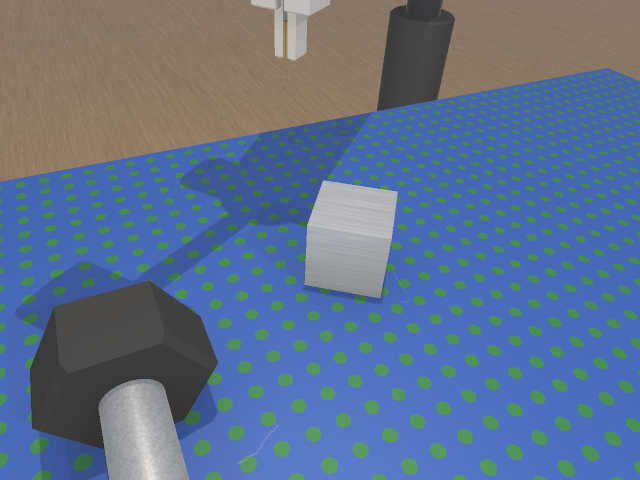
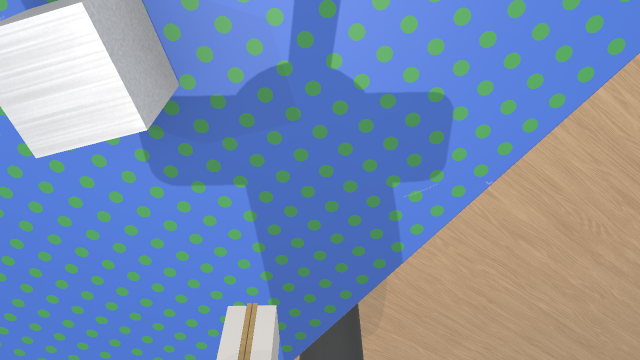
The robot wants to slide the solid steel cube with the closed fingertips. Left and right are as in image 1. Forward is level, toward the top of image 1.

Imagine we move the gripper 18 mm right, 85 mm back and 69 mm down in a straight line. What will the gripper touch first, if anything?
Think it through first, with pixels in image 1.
Path of the gripper's tip: (290, 56) to (314, 237)
Height above the table: 98 mm to 30 mm
After 88 mm, a finger hits the solid steel cube at (318, 194).
Answer: The solid steel cube
